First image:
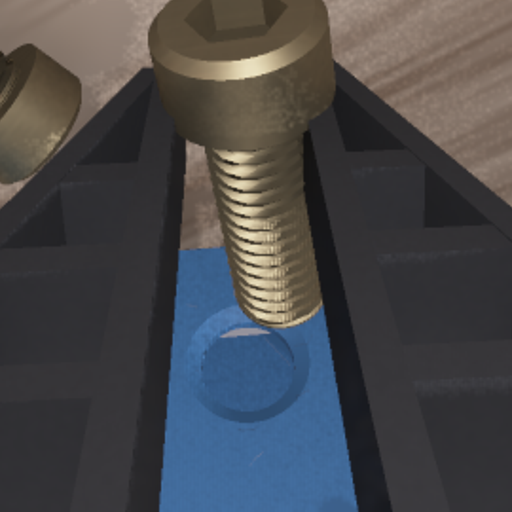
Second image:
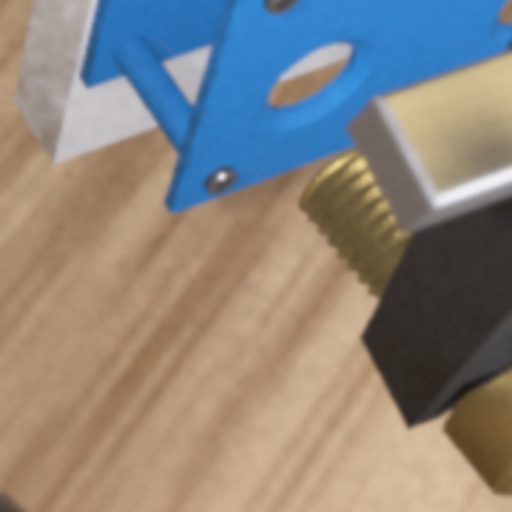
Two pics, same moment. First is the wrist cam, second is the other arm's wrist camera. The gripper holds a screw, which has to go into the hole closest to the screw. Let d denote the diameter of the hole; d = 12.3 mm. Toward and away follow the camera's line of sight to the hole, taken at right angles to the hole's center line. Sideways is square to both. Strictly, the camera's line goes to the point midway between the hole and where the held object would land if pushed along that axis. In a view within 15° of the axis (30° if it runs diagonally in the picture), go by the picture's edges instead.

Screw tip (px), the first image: x=282, y=289
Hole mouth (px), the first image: x=247, y=359
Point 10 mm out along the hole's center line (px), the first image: x=245, y=310
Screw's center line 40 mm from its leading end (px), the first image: x=237, y=24
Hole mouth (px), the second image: x=317, y=85
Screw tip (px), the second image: x=336, y=177
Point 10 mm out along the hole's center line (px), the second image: x=362, y=146
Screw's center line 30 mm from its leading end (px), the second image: x=501, y=372
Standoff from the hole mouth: 12.1 mm
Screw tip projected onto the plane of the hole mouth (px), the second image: x=282, y=102
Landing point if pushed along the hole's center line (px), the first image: x=283, y=349
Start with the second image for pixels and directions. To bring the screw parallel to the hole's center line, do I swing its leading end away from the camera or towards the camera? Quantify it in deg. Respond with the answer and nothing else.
Away, 5°
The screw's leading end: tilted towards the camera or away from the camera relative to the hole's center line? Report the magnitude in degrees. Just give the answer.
Towards, 5°
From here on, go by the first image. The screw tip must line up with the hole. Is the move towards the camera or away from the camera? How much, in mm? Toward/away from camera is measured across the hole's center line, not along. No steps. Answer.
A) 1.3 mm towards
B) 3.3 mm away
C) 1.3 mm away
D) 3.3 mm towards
A
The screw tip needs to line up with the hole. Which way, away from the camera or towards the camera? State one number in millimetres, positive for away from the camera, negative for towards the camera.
-1.3
